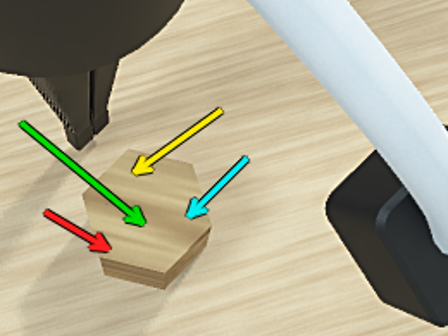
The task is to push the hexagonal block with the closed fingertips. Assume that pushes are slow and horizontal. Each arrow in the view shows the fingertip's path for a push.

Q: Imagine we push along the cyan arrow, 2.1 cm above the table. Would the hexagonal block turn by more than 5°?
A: Yes
